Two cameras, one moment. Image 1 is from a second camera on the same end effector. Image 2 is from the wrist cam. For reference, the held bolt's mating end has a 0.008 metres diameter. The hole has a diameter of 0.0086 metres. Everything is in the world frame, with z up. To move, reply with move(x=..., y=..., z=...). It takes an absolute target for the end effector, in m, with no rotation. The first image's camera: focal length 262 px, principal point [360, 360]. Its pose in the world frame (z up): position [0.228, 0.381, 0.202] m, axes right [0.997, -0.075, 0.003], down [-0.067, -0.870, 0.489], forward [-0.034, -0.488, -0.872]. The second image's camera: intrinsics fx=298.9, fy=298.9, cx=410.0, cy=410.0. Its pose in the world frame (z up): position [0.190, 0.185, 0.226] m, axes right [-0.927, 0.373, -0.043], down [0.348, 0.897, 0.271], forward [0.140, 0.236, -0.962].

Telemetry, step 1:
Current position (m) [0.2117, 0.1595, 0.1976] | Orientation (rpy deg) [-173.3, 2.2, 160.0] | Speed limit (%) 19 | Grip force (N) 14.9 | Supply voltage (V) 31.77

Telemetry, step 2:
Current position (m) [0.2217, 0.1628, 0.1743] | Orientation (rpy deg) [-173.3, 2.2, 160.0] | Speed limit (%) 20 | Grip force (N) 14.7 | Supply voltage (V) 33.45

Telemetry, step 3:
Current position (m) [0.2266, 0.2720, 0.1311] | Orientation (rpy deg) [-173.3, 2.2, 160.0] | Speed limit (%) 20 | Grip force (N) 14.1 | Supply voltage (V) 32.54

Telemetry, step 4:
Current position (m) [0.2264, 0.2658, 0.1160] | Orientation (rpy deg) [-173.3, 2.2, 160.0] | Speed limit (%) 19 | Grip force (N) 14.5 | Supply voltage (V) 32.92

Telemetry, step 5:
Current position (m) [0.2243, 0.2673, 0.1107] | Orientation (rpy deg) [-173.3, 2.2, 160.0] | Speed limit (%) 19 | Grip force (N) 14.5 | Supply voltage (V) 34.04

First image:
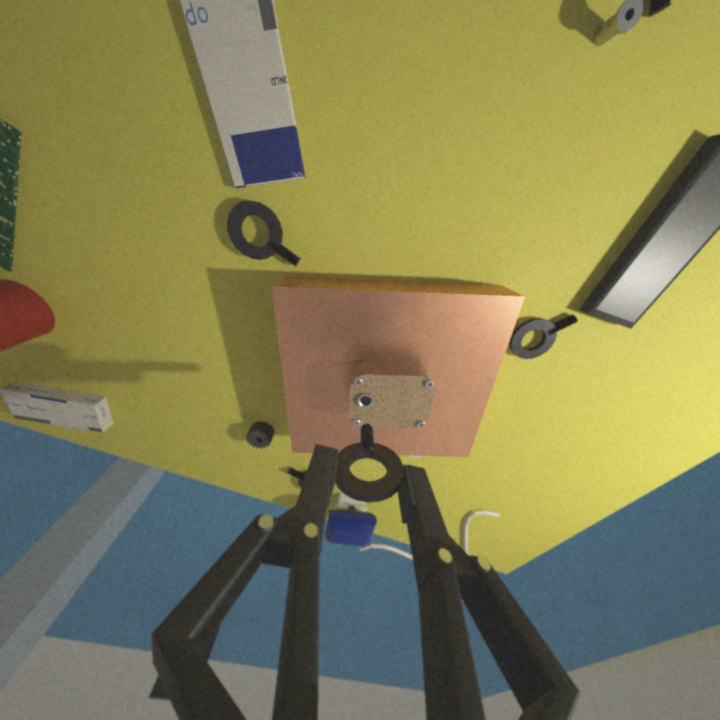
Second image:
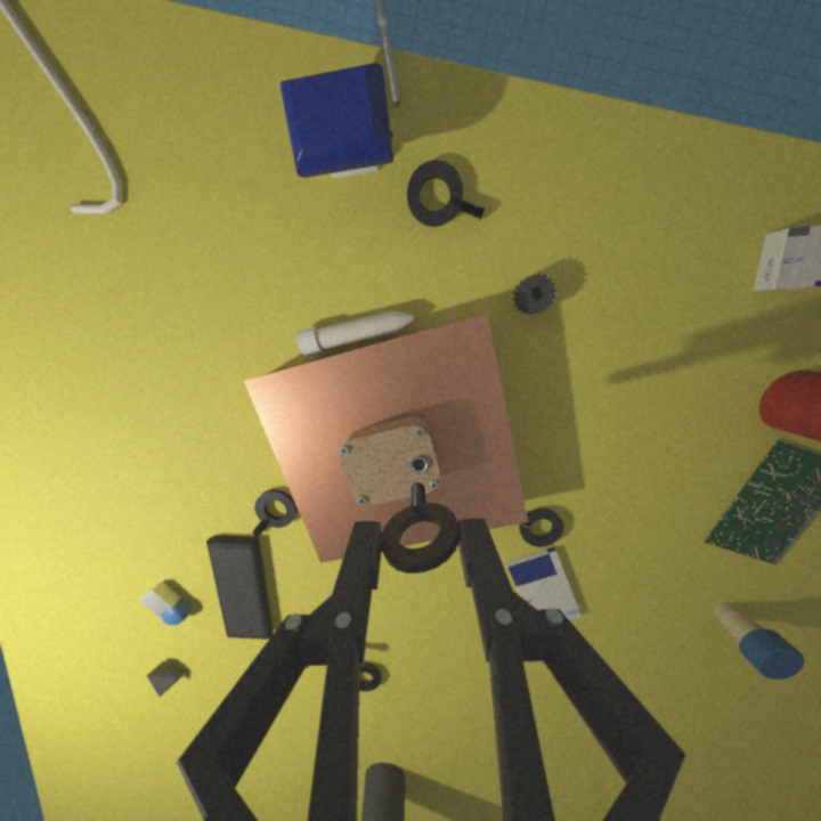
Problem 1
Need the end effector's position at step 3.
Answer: [0.2266, 0.2720, 0.1311]
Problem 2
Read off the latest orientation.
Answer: [-173.3, 2.2, 160.0]
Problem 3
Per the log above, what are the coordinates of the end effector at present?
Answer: [0.2243, 0.2673, 0.1107]
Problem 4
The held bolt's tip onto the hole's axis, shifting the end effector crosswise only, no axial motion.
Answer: move(x=0.2242, y=0.2672, z=0.1107)
